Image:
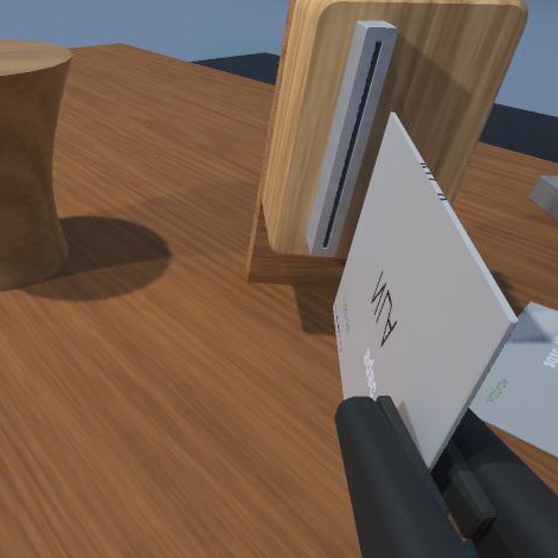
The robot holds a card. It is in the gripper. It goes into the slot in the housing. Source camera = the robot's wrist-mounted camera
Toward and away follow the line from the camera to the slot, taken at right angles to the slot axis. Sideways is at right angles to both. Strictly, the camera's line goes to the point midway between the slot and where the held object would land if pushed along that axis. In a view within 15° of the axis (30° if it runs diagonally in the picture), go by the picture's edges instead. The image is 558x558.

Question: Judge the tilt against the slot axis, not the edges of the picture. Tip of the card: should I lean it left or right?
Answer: Left.
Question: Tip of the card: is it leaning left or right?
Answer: Right.
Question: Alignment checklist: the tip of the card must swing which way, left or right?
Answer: left
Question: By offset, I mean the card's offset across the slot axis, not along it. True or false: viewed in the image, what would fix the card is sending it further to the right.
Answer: True
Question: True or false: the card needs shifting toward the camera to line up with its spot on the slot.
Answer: True
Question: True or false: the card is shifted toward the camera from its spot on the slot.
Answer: False
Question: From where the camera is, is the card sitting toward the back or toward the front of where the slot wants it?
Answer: back
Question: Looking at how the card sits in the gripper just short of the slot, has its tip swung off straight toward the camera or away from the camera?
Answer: Its tip has swung 4° away from the camera.
